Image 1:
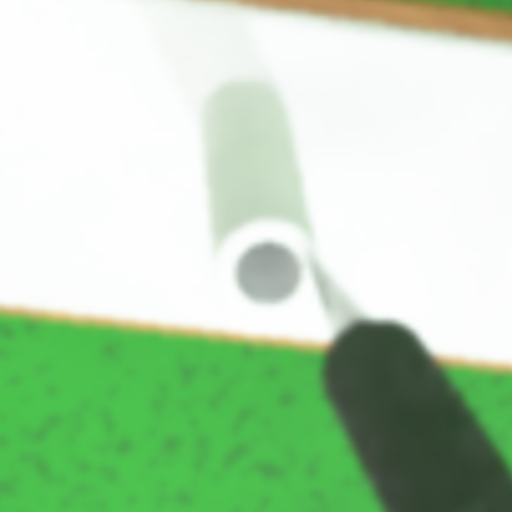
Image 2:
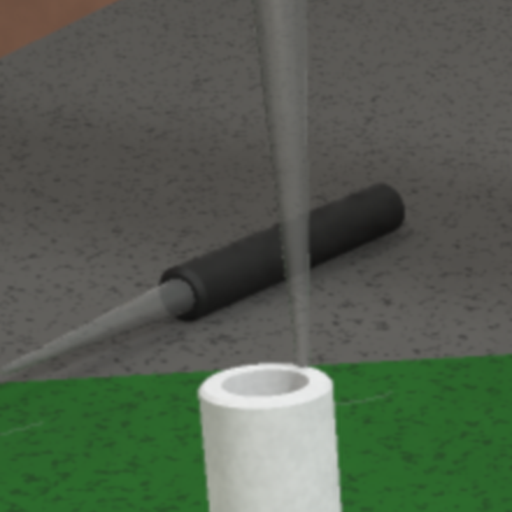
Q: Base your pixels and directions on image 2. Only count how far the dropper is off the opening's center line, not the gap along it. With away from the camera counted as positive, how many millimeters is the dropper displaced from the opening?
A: 3 mm
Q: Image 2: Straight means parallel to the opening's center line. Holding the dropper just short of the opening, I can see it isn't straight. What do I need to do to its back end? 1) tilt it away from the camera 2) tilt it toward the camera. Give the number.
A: 2
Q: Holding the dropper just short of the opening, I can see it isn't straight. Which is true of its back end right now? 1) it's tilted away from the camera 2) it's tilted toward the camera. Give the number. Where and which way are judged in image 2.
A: 1
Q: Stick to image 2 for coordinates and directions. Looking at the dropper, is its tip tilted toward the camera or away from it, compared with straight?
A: toward
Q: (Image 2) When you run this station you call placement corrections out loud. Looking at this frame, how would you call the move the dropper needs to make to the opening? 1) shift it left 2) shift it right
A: 1
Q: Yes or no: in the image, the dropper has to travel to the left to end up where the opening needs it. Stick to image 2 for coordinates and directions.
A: Yes
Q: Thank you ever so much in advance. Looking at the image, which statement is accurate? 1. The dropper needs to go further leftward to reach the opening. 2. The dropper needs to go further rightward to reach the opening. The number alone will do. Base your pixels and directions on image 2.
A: 1
